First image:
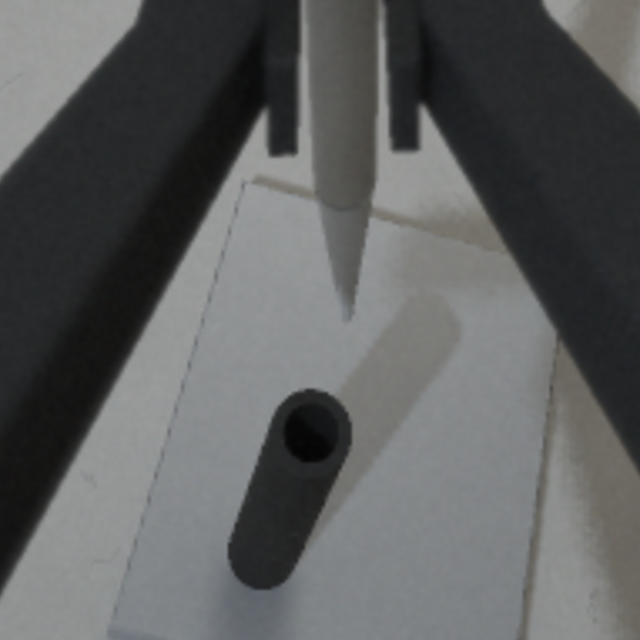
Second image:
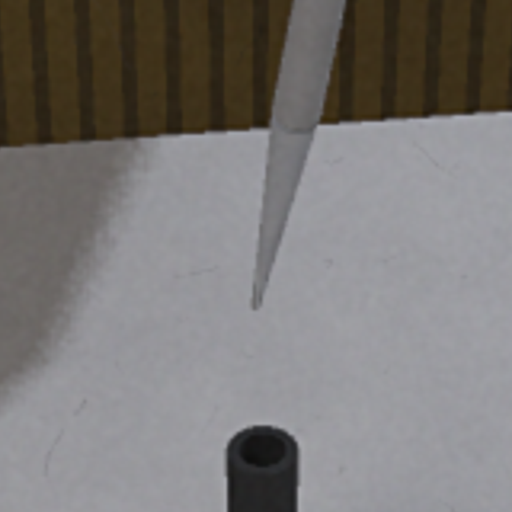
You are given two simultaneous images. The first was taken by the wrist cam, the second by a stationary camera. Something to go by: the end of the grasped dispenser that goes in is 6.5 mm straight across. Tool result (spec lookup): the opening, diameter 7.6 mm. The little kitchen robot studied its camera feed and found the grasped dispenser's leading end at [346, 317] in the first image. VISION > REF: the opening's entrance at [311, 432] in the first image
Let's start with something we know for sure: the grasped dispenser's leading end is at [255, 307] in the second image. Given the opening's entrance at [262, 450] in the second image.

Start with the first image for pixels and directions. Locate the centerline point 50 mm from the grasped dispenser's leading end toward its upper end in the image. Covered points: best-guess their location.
[343, 119]
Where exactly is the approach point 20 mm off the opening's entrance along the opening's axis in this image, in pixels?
[333, 377]
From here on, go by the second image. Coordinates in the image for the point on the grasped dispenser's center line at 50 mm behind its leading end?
[310, 43]
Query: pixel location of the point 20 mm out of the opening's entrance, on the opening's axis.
[262, 352]
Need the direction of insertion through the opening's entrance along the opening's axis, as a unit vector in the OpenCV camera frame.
[-0.01, 0.78, 0.63]
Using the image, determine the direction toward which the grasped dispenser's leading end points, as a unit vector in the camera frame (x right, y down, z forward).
[-0.16, 0.72, 0.67]
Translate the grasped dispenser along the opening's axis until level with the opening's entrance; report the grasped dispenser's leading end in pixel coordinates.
[255, 462]
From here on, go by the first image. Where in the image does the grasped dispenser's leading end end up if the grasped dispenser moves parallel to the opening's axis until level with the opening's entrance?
[310, 409]
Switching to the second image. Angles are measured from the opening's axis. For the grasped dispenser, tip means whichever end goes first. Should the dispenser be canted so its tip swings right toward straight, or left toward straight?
Right
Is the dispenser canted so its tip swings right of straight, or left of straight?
Left
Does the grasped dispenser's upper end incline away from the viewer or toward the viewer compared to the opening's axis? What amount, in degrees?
Toward, 4 degrees
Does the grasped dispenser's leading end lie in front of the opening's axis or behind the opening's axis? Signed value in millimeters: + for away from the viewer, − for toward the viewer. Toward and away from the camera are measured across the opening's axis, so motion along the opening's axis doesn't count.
-3
